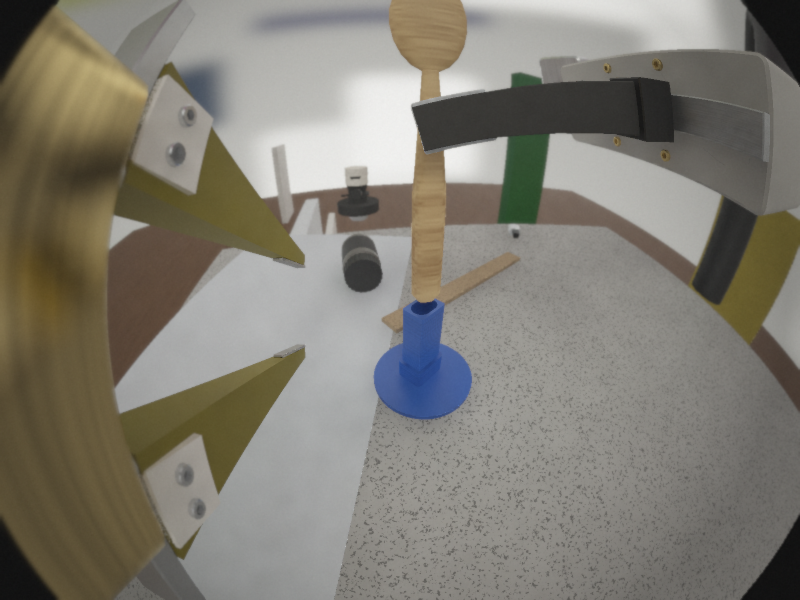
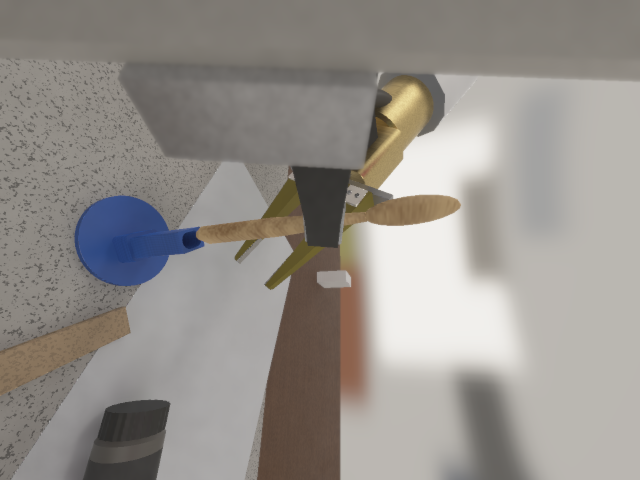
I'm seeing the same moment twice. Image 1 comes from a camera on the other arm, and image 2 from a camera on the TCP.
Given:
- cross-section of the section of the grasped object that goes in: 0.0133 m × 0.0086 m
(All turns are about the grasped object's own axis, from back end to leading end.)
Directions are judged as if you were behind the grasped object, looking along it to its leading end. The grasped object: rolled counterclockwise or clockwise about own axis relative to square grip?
Counterclockwise
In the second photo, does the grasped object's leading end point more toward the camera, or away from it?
Away
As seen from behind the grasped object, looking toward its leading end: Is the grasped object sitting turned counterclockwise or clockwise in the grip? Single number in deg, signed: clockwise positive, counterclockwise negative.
-14
